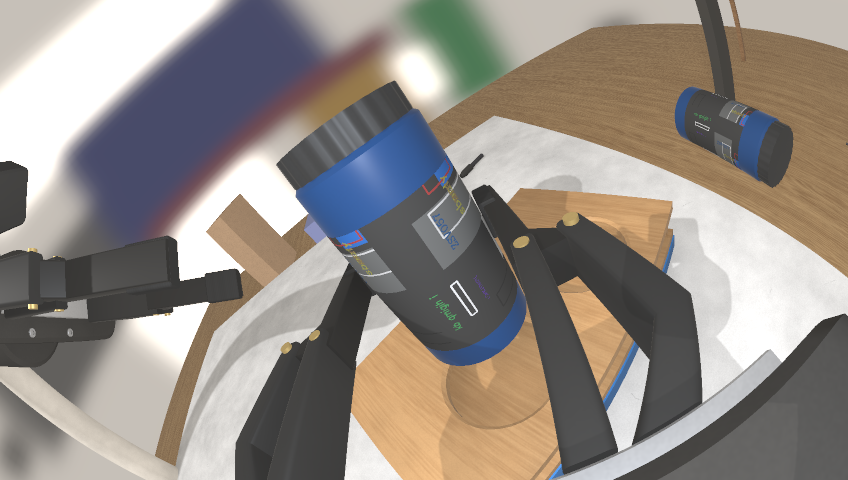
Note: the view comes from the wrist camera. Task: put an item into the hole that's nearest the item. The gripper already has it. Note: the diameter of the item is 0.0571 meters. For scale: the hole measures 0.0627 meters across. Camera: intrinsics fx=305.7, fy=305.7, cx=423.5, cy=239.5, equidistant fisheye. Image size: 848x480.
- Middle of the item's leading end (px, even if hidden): (476, 320)
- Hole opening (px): (499, 368)
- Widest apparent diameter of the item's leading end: 101 px
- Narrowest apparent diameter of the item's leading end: 69 px
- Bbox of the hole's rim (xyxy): [444, 318, 559, 425]
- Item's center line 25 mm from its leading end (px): (454, 289)
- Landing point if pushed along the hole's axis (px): (487, 337)
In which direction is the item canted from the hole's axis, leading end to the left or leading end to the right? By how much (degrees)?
1 degree right
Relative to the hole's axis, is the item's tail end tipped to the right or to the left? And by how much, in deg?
1 degree left
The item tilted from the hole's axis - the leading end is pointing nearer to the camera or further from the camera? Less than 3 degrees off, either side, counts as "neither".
Nearer
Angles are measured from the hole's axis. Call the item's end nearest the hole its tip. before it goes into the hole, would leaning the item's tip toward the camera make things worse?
yes
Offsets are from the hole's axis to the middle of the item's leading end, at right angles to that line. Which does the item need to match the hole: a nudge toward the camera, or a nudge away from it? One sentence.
It needs a nudge toward the camera.
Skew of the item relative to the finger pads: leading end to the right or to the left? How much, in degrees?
2 degrees right
